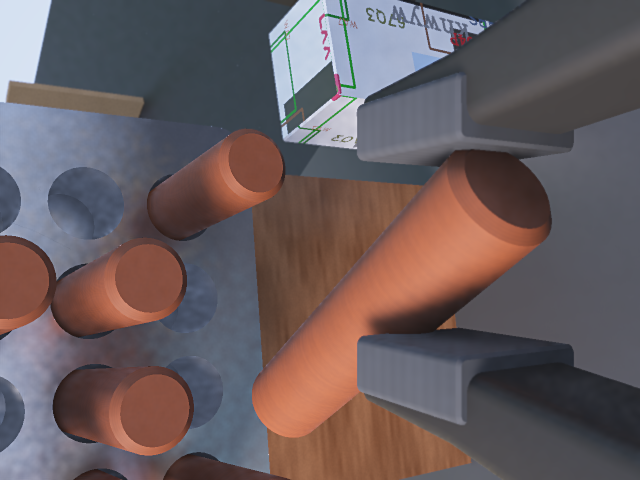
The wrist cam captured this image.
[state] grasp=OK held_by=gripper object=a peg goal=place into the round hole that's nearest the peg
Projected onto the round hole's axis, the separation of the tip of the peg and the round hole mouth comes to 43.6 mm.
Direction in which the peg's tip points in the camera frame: [-0.42, 0.54, 0.73]
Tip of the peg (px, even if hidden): (285, 401)
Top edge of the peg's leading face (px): (283, 372)
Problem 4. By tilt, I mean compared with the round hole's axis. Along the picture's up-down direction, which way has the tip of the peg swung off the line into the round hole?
Downward
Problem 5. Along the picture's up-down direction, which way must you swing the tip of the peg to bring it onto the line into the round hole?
Upward
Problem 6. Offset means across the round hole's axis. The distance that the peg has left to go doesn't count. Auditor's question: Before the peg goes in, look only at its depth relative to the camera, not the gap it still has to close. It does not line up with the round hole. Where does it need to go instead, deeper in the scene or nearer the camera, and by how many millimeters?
Nearer the camera, 4 mm
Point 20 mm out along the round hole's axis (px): (221, 393)
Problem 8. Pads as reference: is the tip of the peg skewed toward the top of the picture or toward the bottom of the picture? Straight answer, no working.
Down
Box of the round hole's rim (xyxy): [155, 355, 223, 428]
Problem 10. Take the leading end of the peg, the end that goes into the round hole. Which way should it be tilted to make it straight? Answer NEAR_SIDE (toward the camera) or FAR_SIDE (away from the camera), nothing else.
NEAR_SIDE
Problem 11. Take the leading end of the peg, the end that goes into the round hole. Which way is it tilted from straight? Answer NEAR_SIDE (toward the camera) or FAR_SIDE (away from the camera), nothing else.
FAR_SIDE
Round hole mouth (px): (190, 392)
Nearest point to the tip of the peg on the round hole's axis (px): (269, 395)
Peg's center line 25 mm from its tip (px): (337, 351)
